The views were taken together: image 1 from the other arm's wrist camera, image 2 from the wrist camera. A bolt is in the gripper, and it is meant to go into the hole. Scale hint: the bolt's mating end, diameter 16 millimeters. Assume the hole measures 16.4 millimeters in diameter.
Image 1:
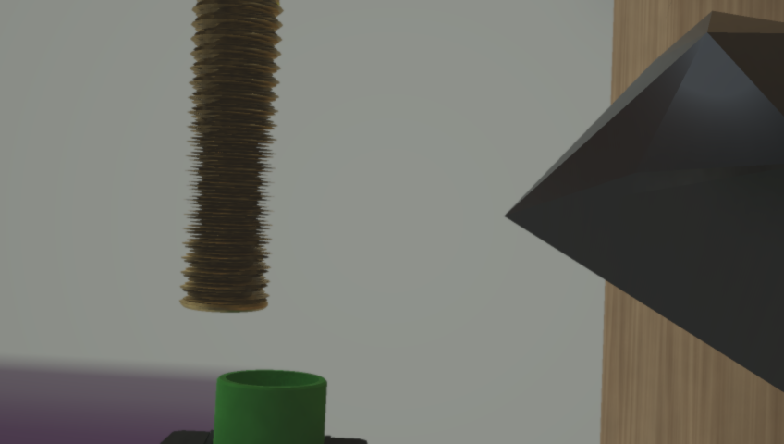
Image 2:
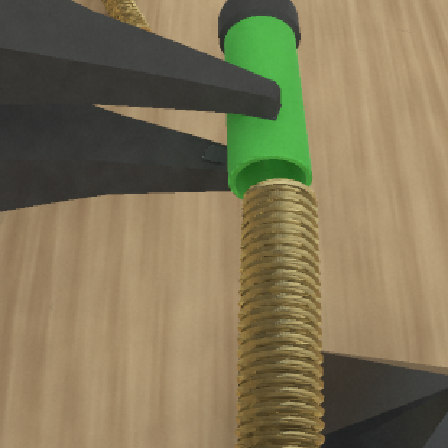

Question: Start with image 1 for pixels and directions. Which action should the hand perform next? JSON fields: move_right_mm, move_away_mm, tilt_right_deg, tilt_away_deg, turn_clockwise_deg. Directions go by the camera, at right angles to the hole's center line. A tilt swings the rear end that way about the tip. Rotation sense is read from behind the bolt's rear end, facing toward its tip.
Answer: {"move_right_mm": 9.1, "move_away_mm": -2.8, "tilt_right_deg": 1, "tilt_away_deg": 4, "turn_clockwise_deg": 0}
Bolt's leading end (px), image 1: (224, 306)
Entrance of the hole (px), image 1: (272, 378)
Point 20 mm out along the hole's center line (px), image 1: (279, 264)
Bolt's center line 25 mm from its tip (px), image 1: (231, 166)
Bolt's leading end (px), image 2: (279, 199)
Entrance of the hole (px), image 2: (270, 181)
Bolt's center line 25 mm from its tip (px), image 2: (279, 306)
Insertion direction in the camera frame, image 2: [-0.07, -0.88, 0.47]
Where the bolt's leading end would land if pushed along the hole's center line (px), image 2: (276, 155)
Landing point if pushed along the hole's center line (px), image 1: (220, 374)
